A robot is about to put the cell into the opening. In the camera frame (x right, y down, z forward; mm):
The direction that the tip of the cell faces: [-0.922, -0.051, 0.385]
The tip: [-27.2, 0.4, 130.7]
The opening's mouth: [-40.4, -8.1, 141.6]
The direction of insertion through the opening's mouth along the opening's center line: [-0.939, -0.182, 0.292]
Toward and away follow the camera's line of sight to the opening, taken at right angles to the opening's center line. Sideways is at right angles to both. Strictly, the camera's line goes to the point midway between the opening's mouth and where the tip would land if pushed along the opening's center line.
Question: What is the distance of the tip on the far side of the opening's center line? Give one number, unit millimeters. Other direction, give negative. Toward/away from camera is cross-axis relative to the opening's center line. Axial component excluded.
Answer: -6
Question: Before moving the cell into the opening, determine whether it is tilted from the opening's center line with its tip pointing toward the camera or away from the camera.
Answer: away
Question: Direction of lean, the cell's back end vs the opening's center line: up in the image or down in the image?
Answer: up
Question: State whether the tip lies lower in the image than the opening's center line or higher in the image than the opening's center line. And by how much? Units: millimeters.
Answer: lower, 6 mm
